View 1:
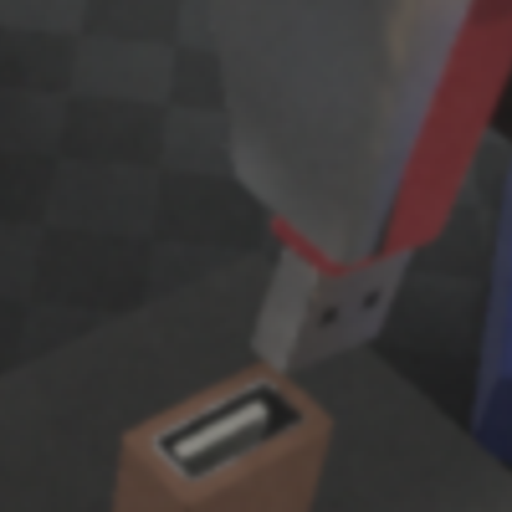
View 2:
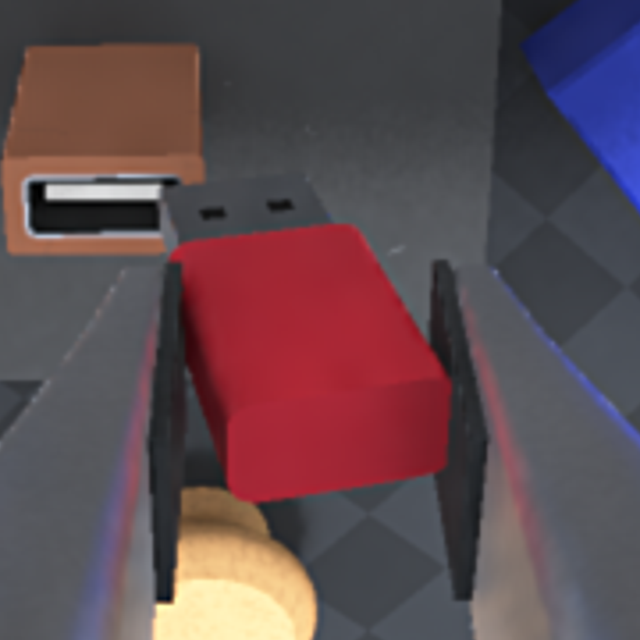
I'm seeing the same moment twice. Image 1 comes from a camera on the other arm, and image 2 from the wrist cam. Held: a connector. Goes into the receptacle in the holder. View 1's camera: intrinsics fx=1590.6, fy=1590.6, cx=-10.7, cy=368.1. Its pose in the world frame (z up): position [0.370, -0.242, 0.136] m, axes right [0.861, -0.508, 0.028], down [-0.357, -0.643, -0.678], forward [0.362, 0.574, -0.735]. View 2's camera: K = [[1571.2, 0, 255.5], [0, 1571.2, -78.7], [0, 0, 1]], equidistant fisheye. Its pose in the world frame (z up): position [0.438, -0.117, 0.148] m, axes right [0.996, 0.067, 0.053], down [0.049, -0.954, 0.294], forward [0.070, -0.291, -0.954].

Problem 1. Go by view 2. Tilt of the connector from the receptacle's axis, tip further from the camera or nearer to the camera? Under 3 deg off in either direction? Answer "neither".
neither
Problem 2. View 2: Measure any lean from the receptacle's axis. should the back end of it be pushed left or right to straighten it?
left
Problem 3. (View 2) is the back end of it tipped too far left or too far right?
right
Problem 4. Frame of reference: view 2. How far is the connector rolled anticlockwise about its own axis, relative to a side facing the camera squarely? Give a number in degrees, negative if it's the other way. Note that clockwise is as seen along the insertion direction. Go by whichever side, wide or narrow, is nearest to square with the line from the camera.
-21
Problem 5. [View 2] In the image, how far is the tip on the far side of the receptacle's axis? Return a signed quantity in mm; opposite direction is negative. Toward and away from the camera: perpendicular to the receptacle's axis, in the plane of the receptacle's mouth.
-2.0
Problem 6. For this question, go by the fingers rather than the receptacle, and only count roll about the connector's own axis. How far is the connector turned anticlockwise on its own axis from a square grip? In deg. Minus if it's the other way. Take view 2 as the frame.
+1
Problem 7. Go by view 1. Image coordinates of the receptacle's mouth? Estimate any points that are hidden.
(229, 430)
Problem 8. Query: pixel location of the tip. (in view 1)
(312, 342)
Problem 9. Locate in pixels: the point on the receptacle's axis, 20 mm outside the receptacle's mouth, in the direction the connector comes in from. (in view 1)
(265, 261)
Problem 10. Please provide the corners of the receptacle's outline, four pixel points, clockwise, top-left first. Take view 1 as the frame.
(153, 441), (265, 381), (304, 418), (191, 481)
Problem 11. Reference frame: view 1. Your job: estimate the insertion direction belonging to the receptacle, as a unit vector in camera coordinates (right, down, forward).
[-0.03, 0.68, 0.73]
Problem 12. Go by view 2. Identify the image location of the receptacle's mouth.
(103, 206)
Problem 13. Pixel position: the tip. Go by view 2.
(232, 203)
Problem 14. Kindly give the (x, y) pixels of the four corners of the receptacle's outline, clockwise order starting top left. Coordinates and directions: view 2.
(26, 179), (179, 177), (180, 232), (29, 234)
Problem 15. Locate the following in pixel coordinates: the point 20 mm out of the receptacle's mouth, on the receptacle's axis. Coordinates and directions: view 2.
(94, 333)
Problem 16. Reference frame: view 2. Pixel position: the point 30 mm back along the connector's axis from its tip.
(327, 407)
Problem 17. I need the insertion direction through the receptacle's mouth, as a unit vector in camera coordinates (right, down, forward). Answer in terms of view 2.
[-0.05, -0.29, 0.95]
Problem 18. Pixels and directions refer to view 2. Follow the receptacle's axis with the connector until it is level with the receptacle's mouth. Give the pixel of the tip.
(230, 184)
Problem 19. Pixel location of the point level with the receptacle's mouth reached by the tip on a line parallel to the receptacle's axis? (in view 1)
(306, 368)
